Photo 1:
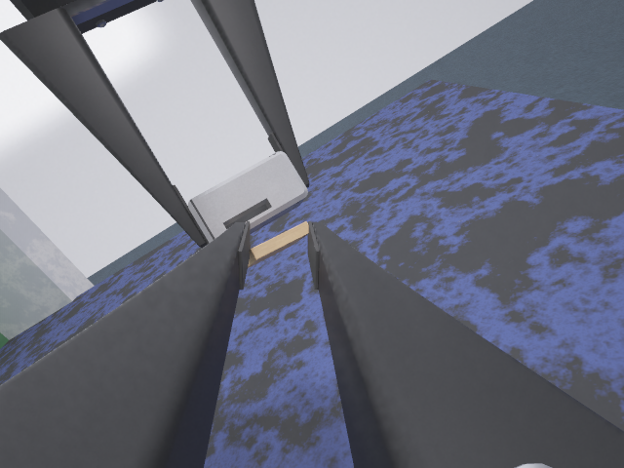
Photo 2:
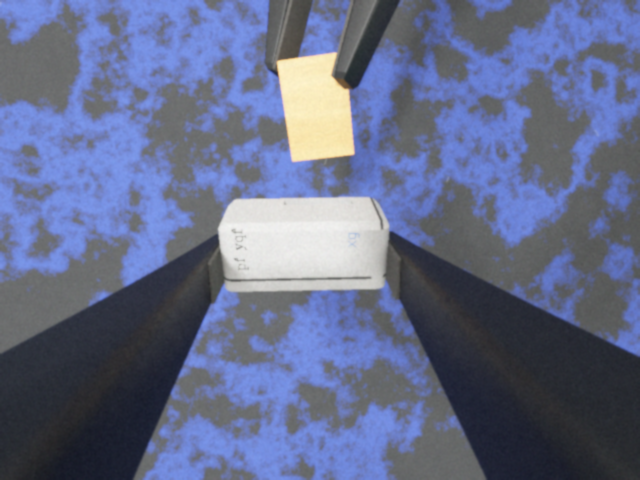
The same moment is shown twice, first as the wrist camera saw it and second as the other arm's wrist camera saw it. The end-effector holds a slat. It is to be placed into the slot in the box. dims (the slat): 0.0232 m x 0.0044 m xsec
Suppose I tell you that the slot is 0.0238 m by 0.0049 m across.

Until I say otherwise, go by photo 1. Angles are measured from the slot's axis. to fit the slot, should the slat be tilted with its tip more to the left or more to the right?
right
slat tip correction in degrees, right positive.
6.1
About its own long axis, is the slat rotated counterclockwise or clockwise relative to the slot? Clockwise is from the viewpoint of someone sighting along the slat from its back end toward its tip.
Clockwise
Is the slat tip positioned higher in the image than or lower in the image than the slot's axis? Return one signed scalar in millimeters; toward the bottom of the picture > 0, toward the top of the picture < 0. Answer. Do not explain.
18.8
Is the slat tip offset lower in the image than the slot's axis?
Yes
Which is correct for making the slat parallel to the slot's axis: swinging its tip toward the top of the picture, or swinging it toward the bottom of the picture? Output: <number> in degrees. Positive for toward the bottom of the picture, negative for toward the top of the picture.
-3.3
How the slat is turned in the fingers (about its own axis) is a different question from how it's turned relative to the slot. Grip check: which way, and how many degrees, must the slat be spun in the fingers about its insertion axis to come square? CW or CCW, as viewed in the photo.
CW 27.9°
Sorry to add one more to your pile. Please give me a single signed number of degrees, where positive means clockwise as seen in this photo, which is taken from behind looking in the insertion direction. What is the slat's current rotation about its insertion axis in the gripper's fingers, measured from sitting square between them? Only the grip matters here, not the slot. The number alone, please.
-27.9
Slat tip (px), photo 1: x=266, y=253
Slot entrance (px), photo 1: x=247, y=214
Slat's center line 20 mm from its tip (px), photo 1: x=274, y=246
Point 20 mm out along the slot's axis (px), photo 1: x=248, y=206
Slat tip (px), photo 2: x=323, y=156
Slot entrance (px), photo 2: x=317, y=202
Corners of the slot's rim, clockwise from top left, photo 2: x=283, y=200, x=351, y=199, x=352, y=203, x=283, y=205
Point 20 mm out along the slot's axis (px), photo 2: x=317, y=144
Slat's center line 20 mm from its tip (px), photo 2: x=316, y=102
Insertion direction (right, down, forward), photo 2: [0.01, 0.91, 0.42]
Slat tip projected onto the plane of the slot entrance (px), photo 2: x=323, y=184
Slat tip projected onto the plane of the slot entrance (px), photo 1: x=264, y=254
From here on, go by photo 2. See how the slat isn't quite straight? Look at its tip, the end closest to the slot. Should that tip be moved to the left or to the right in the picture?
Left
